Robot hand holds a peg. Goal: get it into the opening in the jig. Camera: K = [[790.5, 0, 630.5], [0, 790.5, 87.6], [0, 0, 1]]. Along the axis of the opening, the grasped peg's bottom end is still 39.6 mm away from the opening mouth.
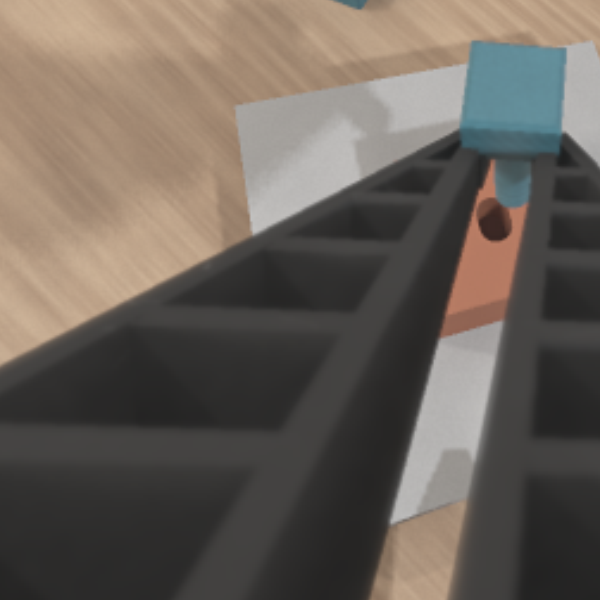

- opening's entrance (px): [494, 219]
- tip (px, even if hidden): [514, 183]
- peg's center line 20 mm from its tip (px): [514, 146]
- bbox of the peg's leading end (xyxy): [498, 161, 529, 206]
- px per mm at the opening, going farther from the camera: 3.7
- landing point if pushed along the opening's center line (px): [501, 240]
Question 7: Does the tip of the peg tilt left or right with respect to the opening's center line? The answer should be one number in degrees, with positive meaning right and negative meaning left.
4.3
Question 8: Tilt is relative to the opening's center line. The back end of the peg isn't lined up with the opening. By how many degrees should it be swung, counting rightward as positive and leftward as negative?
+4.3°
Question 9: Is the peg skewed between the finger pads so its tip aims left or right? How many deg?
1.9° left
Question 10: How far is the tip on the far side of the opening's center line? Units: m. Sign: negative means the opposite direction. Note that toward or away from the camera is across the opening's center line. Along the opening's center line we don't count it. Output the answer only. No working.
-0.005
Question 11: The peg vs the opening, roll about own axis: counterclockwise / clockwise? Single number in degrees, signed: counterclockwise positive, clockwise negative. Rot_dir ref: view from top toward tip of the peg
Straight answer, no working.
-20.1
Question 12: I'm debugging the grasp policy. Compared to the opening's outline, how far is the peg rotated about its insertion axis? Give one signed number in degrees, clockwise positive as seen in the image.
20.1°
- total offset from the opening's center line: 0.006 m
